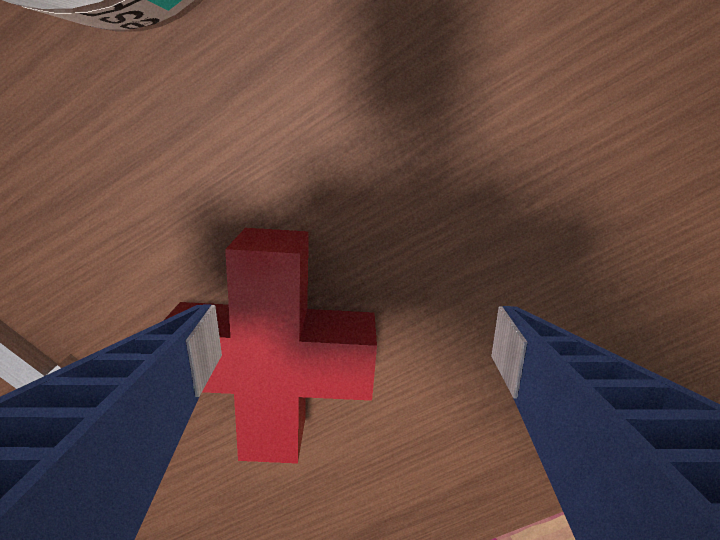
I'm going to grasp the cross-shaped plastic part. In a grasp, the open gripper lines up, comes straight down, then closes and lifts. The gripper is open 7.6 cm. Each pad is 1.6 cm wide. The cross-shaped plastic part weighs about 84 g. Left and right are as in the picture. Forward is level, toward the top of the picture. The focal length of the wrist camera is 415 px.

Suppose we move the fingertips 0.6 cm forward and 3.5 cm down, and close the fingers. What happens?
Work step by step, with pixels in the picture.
Open fingertips: [248, 265] and [465, 266]
Their height above the table: 2.0 cm
Way in: a finger hits the cross-shaped plastic part at [243, 292].
Answer: A finger hits the cross-shaped plastic part on the way in.

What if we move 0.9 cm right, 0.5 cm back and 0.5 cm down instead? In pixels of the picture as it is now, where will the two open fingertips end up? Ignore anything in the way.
[258, 338] and [519, 339]

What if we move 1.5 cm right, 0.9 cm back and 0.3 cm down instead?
[279, 353] and [540, 354]

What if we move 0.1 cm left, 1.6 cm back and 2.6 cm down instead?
[246, 333] and [464, 334]

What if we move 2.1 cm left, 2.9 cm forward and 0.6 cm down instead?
[132, 222] and [421, 223]

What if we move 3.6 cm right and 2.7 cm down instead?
[351, 289] and [577, 290]

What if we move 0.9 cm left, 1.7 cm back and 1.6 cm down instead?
[213, 351] and [446, 352]

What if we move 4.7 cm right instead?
[390, 330] and [665, 331]
